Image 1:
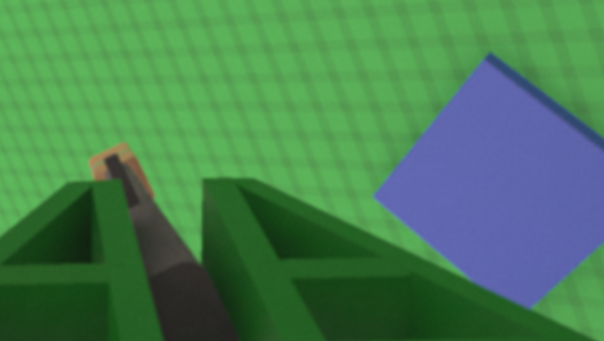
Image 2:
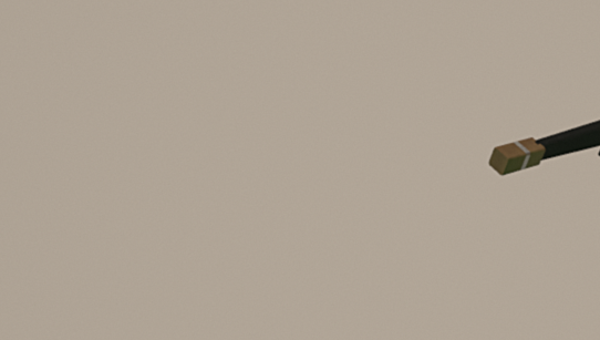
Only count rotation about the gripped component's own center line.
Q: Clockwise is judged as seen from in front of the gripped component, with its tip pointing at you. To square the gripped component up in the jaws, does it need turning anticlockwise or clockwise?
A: Anticlockwise
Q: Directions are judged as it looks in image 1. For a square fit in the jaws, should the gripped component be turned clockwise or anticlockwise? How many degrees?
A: 25° clockwise
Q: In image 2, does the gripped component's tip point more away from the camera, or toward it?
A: Toward
